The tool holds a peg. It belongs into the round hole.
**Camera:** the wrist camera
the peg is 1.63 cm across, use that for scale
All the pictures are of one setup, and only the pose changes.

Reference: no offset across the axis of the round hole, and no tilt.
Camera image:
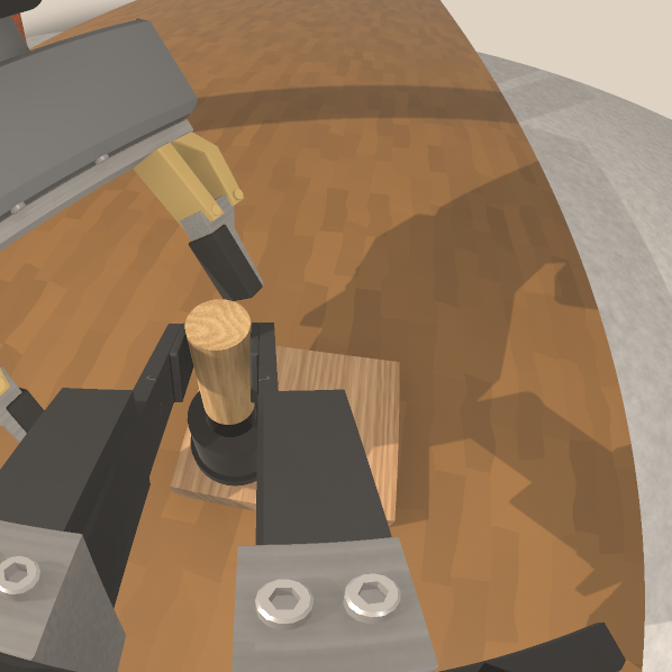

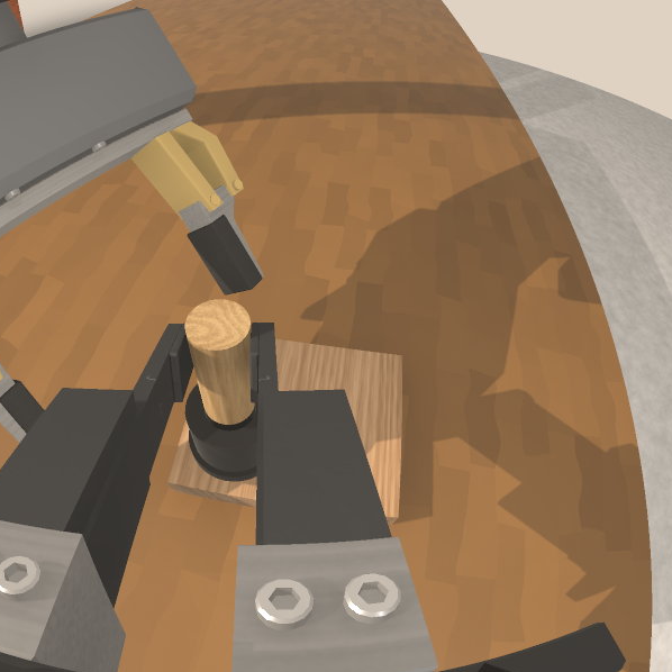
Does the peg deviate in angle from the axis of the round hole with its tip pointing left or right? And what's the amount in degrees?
0°
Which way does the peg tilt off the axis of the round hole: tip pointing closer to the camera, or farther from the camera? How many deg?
0°
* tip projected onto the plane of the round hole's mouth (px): (230, 407)

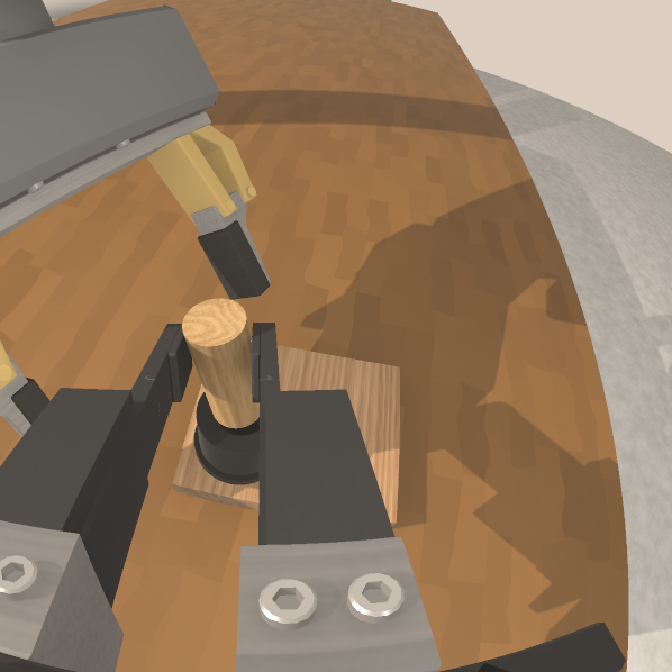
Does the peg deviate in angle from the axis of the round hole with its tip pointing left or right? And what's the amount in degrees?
right, 10°
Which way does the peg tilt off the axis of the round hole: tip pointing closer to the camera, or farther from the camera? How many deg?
closer, 3°
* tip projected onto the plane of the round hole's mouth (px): (237, 416)

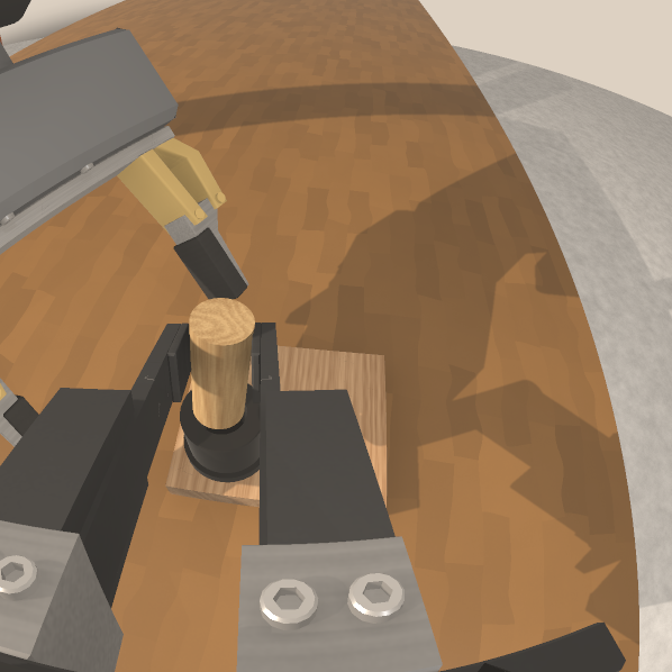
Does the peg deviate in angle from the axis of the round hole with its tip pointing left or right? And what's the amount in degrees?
left, 7°
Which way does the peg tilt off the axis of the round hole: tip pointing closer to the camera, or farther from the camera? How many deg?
closer, 3°
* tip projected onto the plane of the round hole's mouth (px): (222, 423)

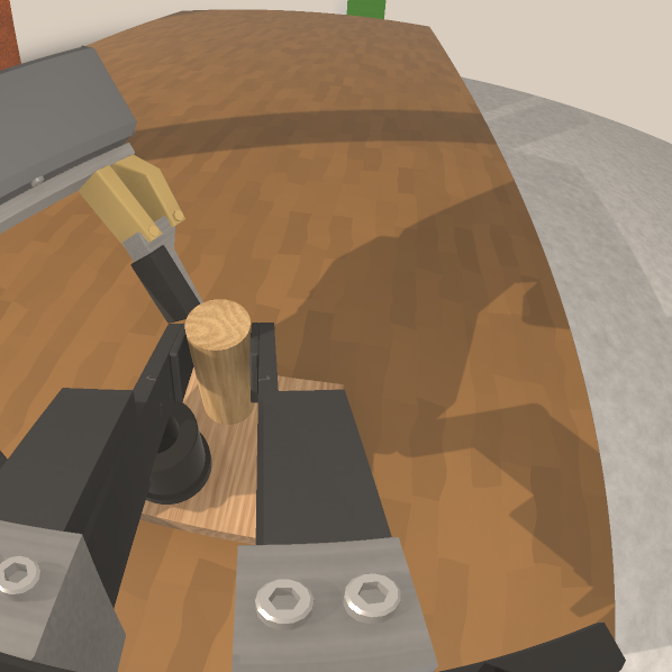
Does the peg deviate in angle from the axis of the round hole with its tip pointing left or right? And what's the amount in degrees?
right, 1°
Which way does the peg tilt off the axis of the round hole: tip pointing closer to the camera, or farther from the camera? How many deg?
farther, 4°
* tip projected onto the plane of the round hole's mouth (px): (231, 417)

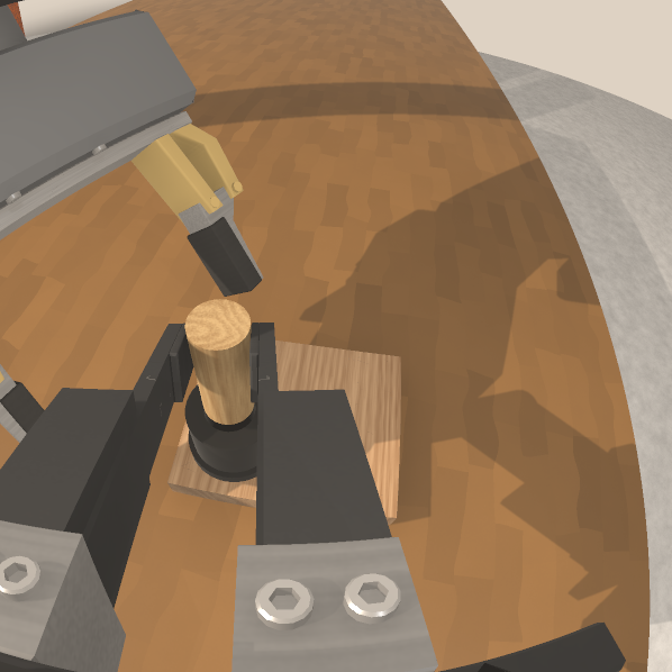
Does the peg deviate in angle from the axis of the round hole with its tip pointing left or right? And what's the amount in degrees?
0°
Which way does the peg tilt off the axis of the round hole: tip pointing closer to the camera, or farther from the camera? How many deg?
0°
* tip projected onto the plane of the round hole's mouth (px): (229, 409)

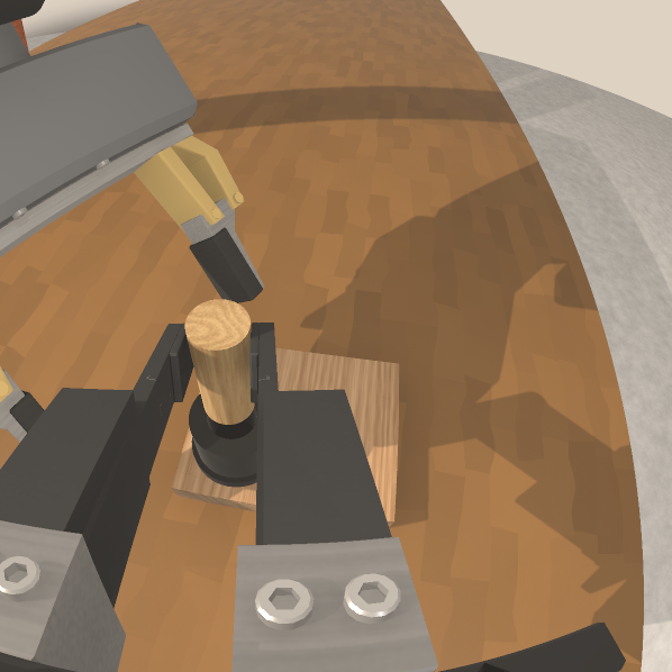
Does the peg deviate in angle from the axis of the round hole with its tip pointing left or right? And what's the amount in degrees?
0°
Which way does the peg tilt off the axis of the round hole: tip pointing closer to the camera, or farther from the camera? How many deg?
0°
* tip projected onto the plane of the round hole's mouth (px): (231, 416)

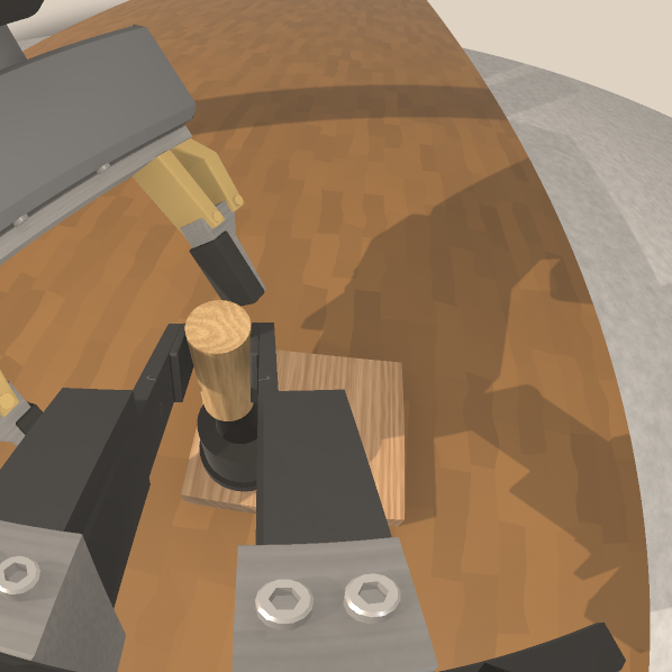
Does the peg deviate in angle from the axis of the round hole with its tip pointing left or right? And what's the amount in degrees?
0°
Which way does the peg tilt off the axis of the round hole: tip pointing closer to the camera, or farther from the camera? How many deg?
farther, 3°
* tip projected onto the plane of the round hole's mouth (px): (231, 413)
